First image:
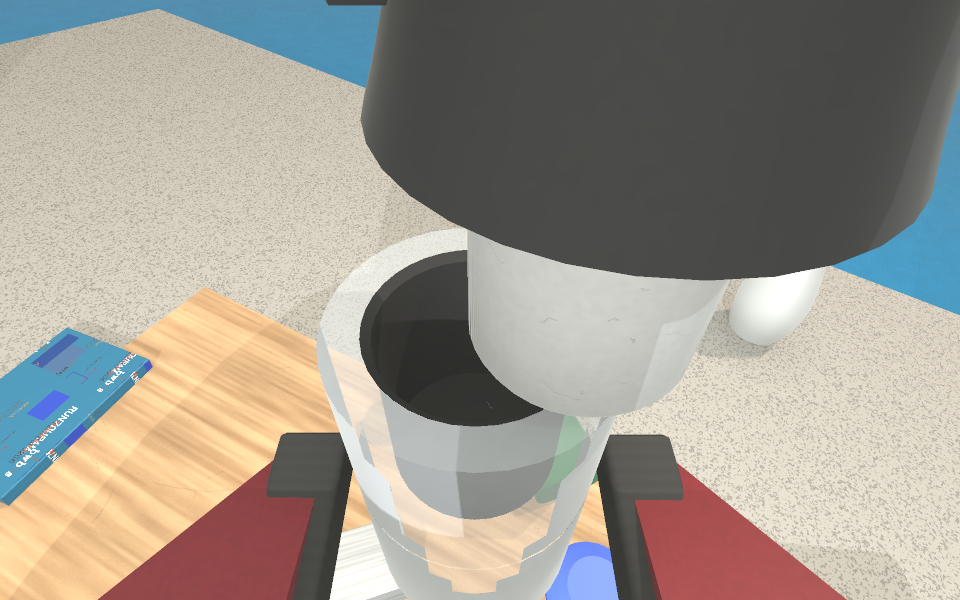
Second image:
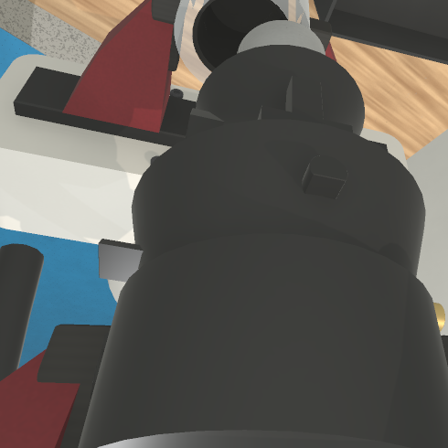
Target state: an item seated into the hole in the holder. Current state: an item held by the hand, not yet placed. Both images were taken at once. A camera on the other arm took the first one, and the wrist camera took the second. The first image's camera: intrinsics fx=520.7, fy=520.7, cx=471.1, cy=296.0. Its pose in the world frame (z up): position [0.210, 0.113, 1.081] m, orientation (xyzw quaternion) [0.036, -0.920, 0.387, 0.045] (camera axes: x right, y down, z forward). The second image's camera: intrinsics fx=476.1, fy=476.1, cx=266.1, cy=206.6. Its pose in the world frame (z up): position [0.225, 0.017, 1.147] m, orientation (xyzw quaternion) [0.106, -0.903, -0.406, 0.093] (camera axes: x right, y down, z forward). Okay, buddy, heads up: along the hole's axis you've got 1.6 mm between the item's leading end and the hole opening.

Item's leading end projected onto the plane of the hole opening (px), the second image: (281, 56)
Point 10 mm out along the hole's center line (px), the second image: (239, 63)
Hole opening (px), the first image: (475, 324)
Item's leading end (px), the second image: (281, 60)
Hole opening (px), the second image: (242, 40)
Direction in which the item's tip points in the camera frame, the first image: [0.00, 0.70, 0.72]
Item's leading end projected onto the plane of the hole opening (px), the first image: (574, 337)
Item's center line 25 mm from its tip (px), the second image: (279, 124)
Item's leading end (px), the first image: (576, 327)
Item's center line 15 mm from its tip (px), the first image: (602, 205)
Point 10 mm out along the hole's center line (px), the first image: (475, 253)
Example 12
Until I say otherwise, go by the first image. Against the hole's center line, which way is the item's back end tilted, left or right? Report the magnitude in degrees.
0°
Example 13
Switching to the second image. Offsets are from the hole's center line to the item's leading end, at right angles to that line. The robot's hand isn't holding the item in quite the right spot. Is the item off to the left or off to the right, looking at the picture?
It's off to the right.
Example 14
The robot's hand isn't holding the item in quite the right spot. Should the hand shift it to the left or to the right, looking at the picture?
It should shift it to the left.
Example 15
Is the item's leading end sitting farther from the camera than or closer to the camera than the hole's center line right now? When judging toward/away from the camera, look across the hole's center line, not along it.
Farther
